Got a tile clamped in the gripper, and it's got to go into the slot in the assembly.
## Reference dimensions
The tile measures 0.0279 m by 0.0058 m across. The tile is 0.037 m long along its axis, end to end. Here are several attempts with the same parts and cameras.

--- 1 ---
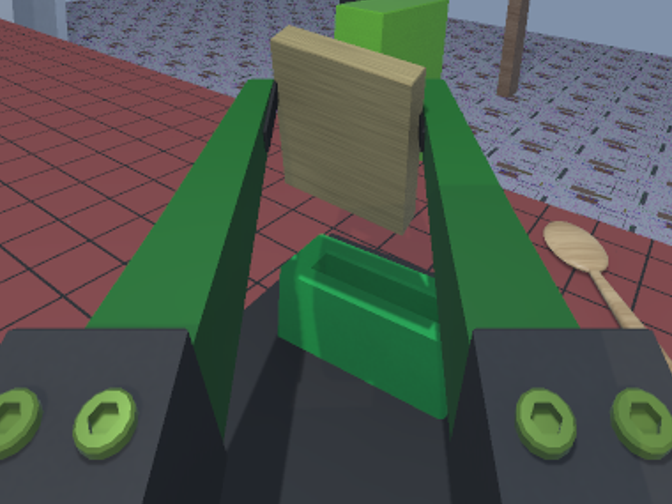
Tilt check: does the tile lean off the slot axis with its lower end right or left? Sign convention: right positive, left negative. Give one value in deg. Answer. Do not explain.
3

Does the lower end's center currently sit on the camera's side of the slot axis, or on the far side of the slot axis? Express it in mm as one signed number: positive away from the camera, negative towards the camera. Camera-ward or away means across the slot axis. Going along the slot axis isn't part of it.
7.0

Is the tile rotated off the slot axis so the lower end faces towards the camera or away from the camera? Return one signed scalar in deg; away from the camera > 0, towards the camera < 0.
20

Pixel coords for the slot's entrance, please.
(377, 282)

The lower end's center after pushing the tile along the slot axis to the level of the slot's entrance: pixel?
(344, 258)

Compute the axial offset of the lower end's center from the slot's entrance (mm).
14.1

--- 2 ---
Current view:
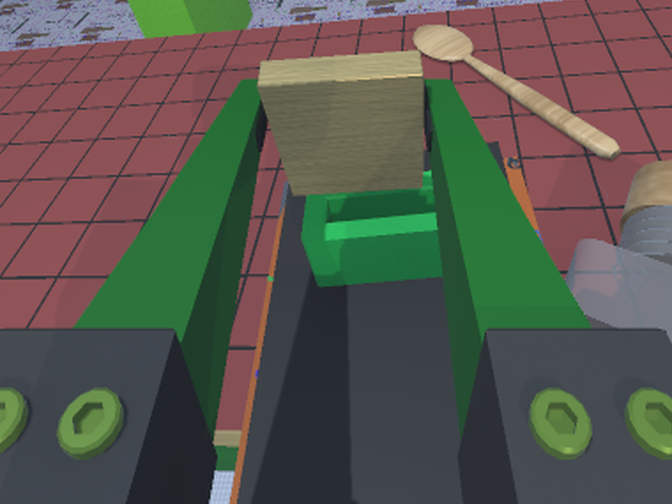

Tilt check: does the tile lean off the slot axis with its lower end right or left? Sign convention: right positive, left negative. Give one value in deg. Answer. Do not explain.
-3

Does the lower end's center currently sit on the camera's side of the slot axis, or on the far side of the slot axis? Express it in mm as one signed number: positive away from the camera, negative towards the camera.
4.5

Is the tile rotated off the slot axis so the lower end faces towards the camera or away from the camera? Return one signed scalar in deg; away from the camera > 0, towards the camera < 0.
13

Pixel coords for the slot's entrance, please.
(390, 203)

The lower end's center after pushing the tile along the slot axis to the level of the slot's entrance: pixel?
(360, 193)

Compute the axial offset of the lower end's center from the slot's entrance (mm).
4.3

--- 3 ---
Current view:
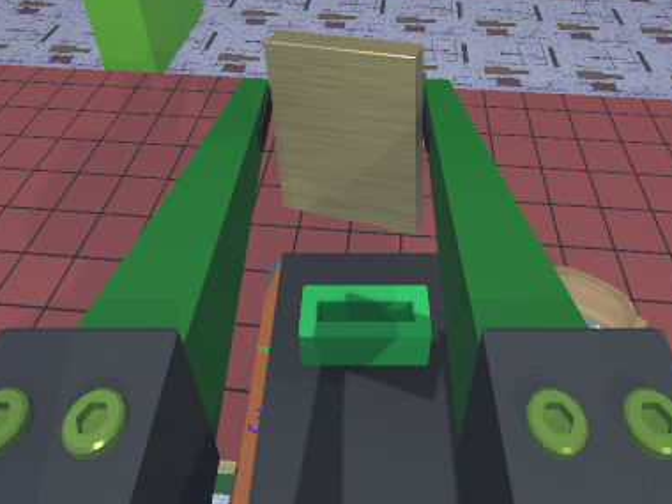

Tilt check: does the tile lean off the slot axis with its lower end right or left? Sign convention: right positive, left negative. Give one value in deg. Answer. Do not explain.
2

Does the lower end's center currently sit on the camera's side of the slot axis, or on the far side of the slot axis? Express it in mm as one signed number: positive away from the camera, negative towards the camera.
-19.2

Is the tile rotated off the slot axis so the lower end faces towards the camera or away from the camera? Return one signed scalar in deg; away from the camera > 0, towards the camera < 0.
-10

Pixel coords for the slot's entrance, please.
(365, 309)

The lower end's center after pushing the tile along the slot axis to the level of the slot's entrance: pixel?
(354, 378)

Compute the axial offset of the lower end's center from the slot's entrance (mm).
66.8

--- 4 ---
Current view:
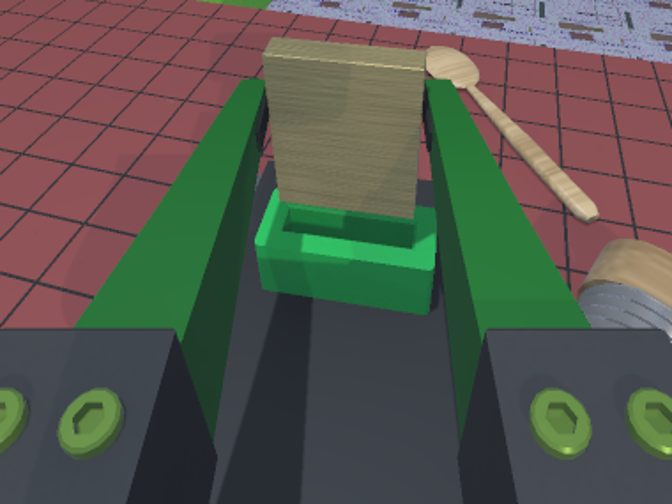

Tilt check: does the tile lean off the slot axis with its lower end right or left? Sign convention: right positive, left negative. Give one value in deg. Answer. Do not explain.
0

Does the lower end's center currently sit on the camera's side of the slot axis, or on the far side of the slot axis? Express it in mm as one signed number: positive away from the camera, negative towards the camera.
-0.1

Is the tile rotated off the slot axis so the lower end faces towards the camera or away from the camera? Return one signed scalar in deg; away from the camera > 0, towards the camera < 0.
0

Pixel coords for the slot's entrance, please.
(348, 225)

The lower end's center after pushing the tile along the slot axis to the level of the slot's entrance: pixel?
(348, 226)

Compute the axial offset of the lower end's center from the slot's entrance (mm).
8.6

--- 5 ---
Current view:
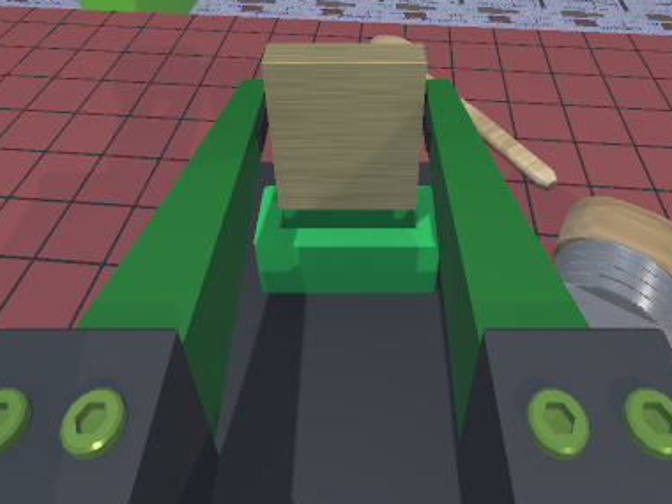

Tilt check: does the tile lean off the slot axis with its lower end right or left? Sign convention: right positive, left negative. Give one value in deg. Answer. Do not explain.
0

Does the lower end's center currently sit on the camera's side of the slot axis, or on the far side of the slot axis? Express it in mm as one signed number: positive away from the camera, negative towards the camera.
0.0

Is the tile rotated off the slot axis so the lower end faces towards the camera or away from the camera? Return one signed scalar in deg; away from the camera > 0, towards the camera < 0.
0

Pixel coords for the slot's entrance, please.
(348, 214)

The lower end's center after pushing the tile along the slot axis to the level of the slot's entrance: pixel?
(348, 214)

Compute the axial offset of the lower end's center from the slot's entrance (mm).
4.7

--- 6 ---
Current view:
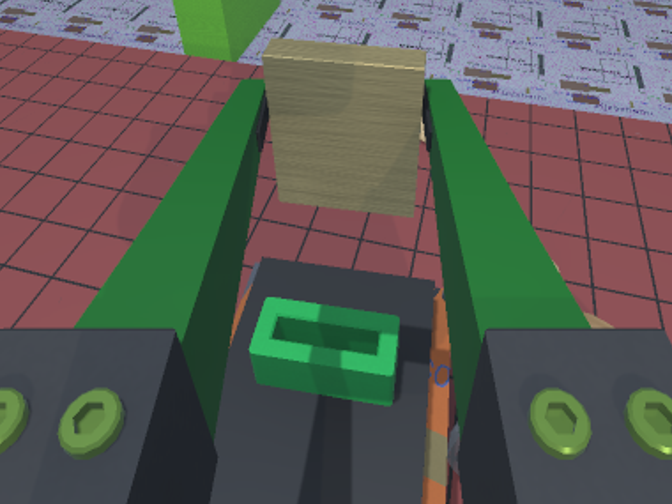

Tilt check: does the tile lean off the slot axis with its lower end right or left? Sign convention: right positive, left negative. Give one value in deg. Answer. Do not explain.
-1

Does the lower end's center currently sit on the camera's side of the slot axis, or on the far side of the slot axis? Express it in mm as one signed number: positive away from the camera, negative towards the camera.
-2.9

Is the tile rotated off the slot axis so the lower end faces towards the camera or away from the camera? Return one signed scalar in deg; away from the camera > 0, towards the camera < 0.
0

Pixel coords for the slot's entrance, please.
(325, 333)

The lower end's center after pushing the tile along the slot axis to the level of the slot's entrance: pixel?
(353, 341)

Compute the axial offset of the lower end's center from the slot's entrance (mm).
55.1

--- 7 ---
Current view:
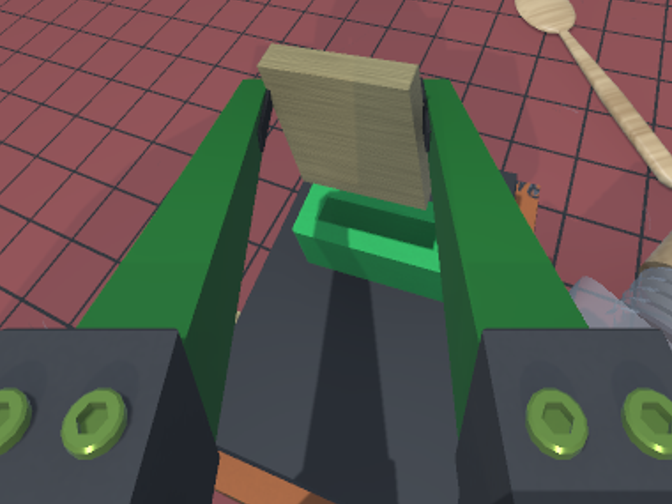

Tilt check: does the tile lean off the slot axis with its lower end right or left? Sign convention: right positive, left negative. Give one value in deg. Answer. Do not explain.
0

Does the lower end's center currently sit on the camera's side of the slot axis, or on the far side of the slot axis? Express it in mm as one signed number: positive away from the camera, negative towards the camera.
0.0

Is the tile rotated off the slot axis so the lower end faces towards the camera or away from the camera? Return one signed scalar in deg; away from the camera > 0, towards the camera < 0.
0

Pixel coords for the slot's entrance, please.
(376, 220)

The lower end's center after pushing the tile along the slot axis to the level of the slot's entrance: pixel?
(376, 220)

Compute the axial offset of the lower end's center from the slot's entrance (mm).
15.8

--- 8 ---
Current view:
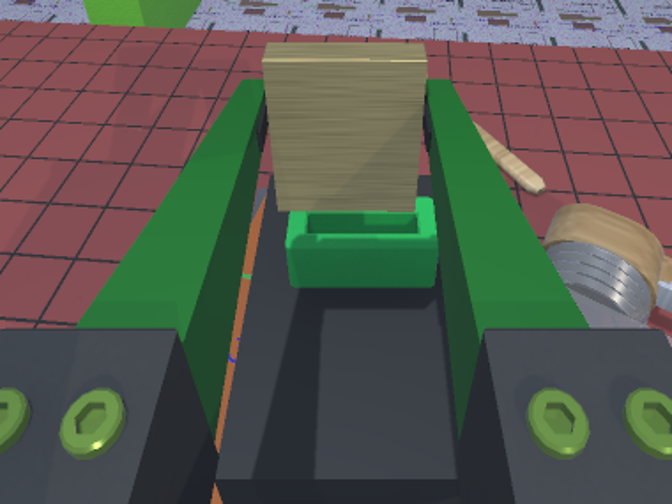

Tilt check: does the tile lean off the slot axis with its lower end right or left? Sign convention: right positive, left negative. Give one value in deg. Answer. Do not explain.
0

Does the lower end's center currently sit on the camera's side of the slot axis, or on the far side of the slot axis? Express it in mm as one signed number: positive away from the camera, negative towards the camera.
-15.5

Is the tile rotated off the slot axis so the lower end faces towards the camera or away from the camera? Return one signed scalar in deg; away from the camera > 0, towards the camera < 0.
-1

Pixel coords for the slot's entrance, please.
(362, 221)

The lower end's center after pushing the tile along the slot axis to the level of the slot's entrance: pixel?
(348, 276)

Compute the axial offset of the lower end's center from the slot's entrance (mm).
26.0
